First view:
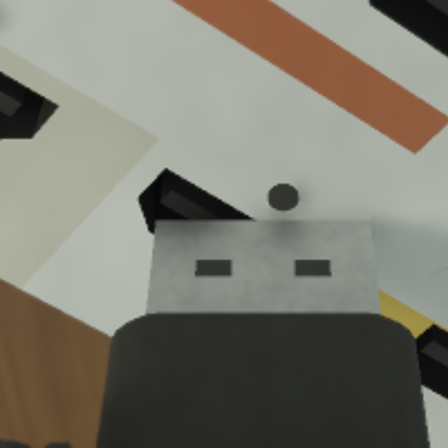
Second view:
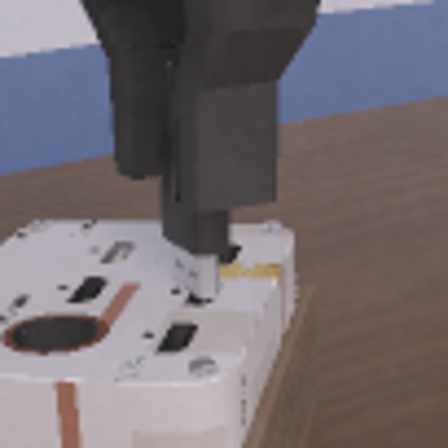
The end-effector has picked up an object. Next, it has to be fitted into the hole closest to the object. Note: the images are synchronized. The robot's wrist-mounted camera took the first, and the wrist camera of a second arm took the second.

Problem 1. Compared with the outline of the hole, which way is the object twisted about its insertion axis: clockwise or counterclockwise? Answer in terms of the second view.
It's twisted counterclockwise.
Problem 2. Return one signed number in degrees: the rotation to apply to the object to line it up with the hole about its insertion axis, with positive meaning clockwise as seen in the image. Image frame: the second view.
37
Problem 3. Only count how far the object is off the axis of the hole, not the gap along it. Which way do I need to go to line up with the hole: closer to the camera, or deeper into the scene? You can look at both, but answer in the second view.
Closer to the camera.
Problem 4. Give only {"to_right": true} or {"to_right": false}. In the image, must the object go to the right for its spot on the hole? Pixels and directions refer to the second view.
{"to_right": true}
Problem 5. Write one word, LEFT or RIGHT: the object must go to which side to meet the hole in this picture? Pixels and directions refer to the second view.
RIGHT
